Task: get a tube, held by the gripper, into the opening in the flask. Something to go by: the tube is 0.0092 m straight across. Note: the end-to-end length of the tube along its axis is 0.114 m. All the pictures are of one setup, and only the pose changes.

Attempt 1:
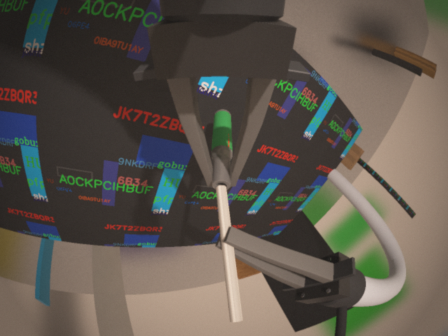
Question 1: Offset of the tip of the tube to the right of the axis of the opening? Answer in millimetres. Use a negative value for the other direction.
-0.2
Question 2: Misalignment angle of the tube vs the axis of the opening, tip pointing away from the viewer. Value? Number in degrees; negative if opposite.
-3
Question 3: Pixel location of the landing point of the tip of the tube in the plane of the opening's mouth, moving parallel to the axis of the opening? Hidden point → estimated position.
(221, 185)

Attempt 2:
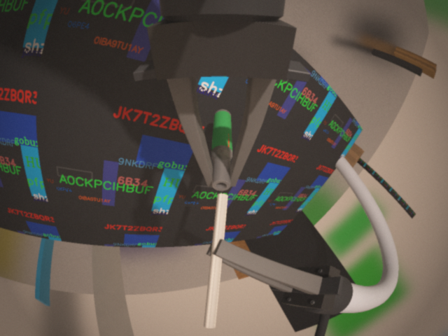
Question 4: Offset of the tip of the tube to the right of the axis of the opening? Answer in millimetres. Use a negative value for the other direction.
1.3
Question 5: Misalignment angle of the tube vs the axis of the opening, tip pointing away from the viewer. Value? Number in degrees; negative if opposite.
-10
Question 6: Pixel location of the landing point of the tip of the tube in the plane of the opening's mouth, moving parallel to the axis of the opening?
(222, 185)

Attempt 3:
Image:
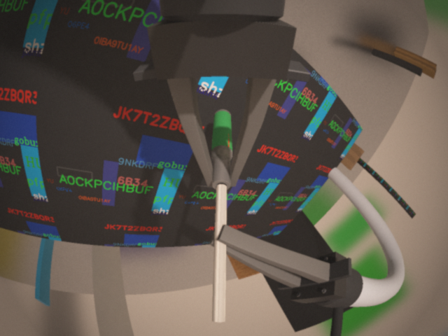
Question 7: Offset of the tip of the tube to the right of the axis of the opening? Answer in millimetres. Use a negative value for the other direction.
0.2
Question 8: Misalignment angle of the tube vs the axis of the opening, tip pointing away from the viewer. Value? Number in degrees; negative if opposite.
-1
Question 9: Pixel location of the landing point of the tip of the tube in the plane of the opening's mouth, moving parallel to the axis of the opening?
(221, 185)

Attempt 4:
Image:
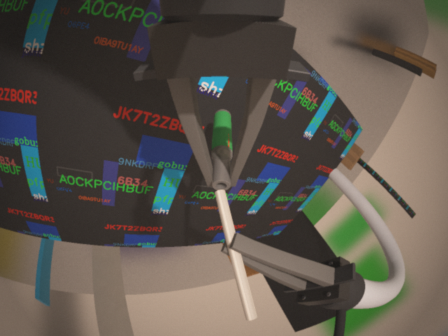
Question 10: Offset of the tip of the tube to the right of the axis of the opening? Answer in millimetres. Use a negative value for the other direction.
-1.2
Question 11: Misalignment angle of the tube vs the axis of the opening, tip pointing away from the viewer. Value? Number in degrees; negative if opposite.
-10
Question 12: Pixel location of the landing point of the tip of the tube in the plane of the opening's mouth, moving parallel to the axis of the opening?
(220, 185)

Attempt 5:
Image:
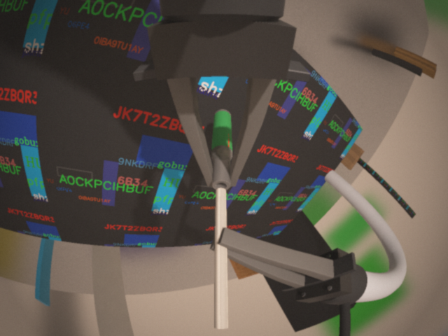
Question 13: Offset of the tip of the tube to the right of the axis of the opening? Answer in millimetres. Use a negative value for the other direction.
-0.4
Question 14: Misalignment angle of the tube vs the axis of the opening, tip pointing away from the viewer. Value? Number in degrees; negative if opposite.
2
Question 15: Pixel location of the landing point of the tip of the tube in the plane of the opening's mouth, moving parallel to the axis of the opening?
(220, 185)

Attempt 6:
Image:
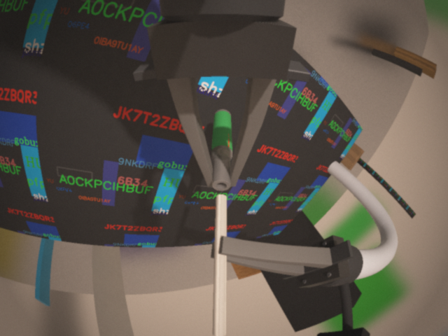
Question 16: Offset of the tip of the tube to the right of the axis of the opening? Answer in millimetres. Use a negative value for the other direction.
0.2
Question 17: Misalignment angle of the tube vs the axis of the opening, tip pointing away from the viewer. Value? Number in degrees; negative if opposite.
0
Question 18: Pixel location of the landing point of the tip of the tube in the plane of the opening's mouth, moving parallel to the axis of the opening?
(221, 186)

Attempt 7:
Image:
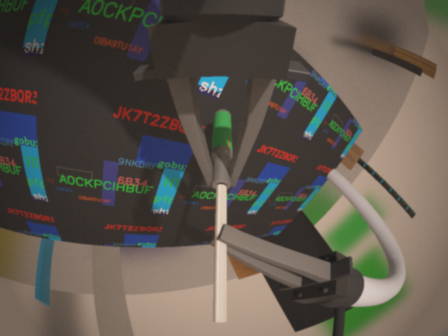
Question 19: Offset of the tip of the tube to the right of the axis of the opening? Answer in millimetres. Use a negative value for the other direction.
0.0
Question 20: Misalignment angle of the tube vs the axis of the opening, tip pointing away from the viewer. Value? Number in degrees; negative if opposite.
0
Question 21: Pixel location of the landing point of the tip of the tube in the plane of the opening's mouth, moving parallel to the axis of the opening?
(221, 185)

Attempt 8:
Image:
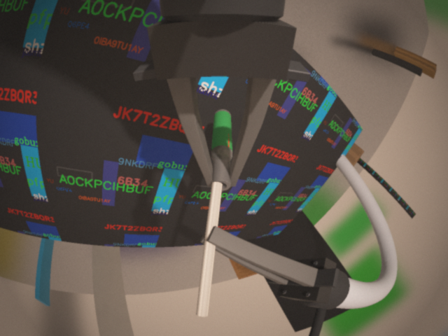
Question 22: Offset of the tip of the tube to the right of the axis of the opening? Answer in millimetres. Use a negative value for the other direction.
-3.9
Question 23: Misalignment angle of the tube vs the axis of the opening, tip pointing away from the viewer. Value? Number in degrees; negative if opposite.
-11
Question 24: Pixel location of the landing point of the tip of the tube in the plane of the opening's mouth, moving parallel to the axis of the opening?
(217, 183)
